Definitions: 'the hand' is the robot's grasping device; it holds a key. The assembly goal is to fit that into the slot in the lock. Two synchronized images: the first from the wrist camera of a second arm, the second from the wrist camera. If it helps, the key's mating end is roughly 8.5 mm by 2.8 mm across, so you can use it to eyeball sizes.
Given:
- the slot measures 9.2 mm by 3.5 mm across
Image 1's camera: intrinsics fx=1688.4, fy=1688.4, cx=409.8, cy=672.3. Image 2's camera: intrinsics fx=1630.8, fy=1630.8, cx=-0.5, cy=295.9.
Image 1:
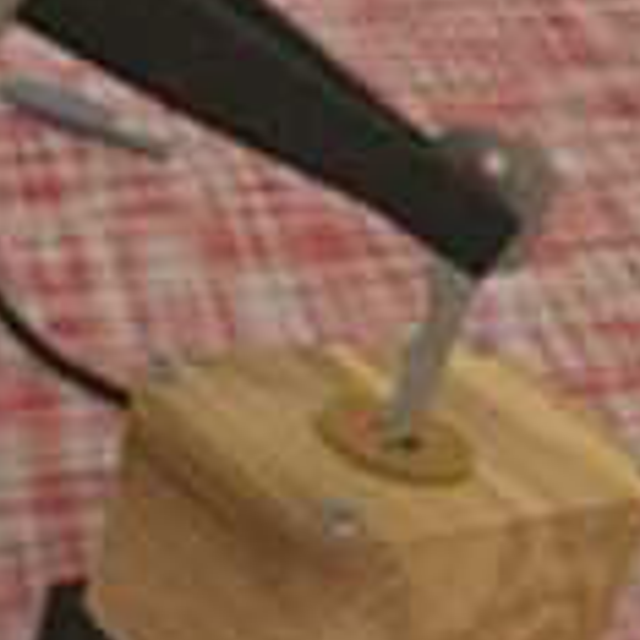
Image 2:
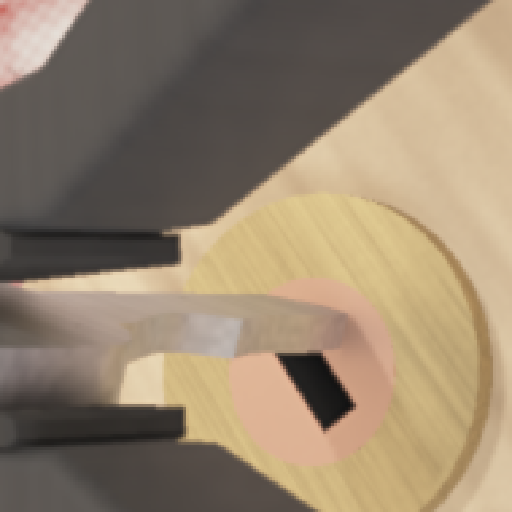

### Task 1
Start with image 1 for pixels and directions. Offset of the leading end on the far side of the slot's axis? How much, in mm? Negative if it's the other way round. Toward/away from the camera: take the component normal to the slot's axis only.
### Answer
-3.7

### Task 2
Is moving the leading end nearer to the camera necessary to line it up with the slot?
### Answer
no

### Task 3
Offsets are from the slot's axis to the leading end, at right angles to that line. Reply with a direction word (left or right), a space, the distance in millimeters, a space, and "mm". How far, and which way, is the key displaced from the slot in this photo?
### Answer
left 1.2 mm

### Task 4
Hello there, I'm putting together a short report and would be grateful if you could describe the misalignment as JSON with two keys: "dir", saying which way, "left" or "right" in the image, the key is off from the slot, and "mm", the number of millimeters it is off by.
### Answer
{"dir": "left", "mm": 1.2}

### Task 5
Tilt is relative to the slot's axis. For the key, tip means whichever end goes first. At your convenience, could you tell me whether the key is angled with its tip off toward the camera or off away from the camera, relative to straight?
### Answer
Toward

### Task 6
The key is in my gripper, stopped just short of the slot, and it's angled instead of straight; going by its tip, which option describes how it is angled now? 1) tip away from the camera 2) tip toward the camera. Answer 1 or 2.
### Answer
2

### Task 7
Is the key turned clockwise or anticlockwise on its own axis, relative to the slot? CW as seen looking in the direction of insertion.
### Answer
anticlockwise

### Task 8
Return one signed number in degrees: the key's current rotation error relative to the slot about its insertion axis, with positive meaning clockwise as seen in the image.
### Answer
-36.5

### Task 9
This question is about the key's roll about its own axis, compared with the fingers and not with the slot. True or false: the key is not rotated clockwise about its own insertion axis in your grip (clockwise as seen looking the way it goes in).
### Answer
False

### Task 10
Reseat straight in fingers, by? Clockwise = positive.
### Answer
-17.2°
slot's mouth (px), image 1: (398, 433)
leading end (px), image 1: (389, 438)
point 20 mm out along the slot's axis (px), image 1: (434, 326)
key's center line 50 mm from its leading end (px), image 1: (500, 148)
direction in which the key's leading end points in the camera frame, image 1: [-0.35, 0.83, 0.44]
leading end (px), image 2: (330, 326)
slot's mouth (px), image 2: (309, 371)
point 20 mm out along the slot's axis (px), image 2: (155, 355)
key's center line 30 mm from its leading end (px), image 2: (60, 328)
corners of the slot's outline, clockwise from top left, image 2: (263, 337), (294, 310), (357, 406), (324, 433)
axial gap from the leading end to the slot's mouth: 0.3 mm
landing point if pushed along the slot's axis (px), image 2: (332, 326)
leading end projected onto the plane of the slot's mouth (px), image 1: (388, 440)
